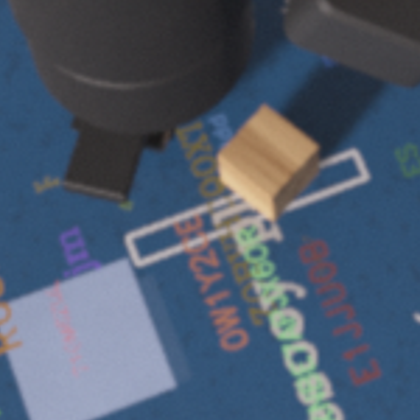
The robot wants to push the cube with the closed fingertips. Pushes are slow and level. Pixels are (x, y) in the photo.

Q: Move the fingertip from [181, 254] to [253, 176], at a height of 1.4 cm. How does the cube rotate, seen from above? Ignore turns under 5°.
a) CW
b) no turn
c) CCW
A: b
